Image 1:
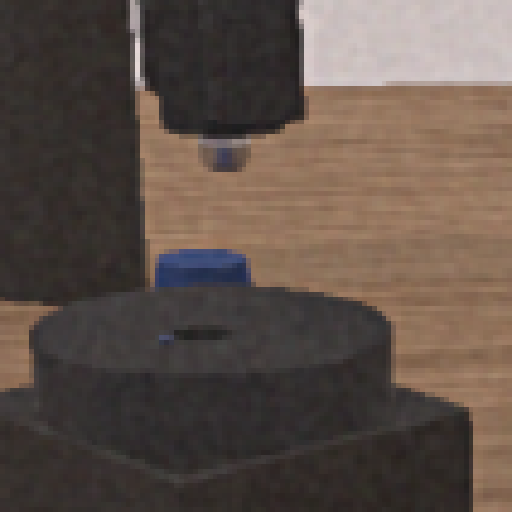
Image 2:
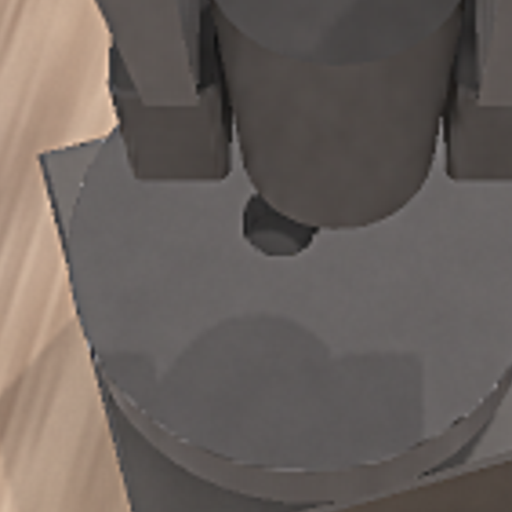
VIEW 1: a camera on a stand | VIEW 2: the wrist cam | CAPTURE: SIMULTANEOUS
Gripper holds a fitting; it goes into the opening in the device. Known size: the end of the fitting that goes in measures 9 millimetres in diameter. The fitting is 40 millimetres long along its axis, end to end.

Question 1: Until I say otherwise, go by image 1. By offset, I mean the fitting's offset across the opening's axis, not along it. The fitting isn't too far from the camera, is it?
Yes, it is.
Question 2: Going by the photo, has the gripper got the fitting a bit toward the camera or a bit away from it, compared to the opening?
A bit away from the camera, 9.9 mm.
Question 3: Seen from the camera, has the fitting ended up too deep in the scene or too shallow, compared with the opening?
Too deep
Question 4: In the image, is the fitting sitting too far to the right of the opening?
Yes
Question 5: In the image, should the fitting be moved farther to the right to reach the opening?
No
